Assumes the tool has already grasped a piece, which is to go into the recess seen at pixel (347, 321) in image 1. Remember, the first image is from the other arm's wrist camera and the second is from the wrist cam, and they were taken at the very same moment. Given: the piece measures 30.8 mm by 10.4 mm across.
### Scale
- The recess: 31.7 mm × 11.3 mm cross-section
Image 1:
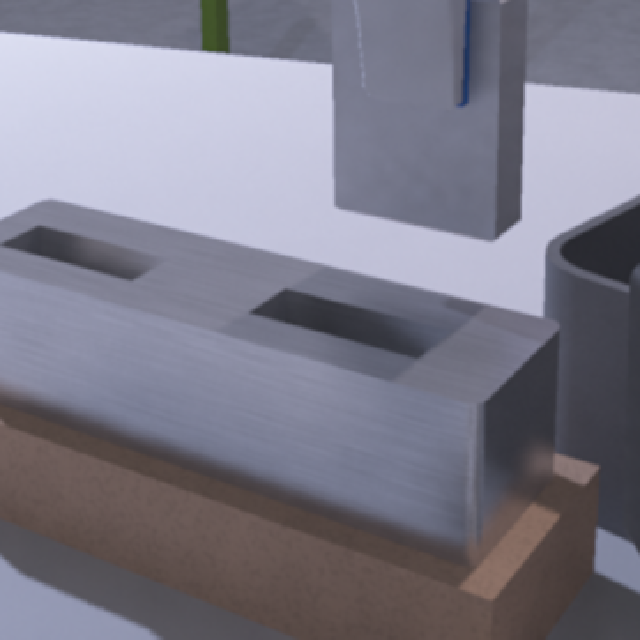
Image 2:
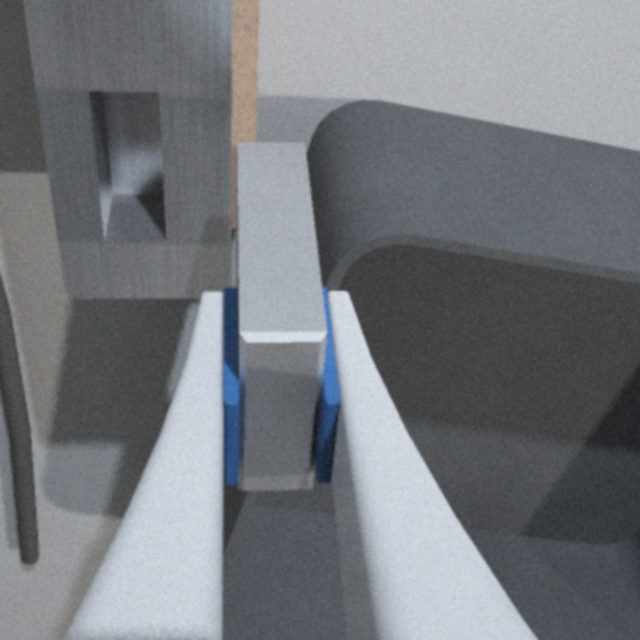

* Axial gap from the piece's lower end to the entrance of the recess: 10.4 mm
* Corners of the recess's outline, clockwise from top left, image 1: (247, 313), (285, 288), (451, 330), (418, 359)
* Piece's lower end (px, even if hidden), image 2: (268, 217)
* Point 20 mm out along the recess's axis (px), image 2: (118, 246)
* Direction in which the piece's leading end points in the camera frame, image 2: [-0.03, -0.59, 0.81]
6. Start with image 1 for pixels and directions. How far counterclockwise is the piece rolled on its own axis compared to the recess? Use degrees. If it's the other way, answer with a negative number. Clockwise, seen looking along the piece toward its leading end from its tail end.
0
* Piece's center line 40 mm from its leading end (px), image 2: (278, 410)
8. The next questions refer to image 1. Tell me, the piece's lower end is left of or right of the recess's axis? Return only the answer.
Right
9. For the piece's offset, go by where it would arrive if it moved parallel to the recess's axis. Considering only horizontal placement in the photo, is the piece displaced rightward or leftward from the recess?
It's displaced rightward.
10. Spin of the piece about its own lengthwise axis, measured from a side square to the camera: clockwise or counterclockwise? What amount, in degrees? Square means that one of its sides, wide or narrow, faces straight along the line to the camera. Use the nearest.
Clockwise, 27 degrees
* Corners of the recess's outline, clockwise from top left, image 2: (88, 91), (158, 91), (166, 241), (104, 241)
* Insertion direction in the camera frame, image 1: [0.02, 0.95, 0.30]
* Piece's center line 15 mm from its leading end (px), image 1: (426, 135)
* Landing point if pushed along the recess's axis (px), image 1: (425, 272)
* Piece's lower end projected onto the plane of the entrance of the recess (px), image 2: (266, 179)
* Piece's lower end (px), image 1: (426, 217)
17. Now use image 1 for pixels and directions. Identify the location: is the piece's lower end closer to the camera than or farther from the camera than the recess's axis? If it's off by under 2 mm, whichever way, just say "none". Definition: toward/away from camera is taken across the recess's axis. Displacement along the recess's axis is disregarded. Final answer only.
Farther
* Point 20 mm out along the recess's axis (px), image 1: (347, 207)
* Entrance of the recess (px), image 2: (130, 170)
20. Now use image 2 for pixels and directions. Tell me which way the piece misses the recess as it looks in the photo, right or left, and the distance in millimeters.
Right, 23.7 millimeters
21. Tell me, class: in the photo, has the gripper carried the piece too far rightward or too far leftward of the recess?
It has carried it too far rightward.
